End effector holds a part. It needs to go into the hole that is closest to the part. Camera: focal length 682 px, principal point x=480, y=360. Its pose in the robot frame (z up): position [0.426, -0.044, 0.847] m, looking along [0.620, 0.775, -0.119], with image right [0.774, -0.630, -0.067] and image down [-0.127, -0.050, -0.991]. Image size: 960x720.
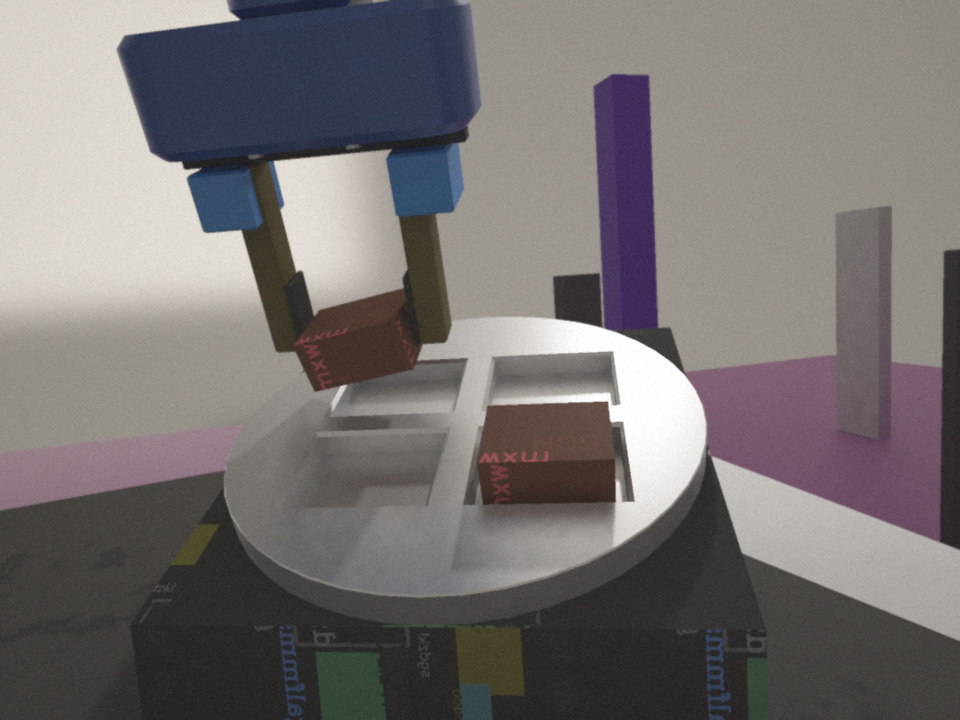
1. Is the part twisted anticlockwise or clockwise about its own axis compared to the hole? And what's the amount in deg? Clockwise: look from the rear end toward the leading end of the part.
anticlockwise, 1°
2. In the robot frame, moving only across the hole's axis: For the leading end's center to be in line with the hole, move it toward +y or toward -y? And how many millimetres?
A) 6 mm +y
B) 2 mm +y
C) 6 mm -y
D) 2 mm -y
C
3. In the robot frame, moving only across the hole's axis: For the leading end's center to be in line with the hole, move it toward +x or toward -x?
+x
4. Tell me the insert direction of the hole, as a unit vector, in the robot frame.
[0.26, 0.25, -0.93]
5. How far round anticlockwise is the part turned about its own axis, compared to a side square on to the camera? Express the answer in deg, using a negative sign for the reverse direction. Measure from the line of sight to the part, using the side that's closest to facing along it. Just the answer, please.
-23
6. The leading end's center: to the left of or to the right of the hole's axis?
left
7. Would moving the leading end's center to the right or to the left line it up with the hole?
right
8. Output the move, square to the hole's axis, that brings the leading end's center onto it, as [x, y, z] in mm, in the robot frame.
[6.9, -5.6, 0.5]
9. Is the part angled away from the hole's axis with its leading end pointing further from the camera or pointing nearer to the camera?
nearer
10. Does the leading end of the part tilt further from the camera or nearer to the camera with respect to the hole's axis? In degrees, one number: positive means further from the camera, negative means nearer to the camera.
-3
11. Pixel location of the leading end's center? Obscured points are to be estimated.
x=373, y=360
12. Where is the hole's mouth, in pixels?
x=399, y=385
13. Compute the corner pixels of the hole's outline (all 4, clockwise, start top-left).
x=355, y=365, x=464, y=359, x=451, y=410, x=328, y=415
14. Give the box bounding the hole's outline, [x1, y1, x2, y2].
[328, 359, 464, 415]
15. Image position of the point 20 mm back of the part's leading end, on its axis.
x=355, y=318
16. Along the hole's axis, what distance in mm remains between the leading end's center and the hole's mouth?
14 mm
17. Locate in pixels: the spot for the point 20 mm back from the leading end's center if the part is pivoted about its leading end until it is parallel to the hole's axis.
x=364, y=317
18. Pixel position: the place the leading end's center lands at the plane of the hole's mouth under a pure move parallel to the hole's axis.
x=379, y=388
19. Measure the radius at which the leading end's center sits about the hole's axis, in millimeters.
9 mm
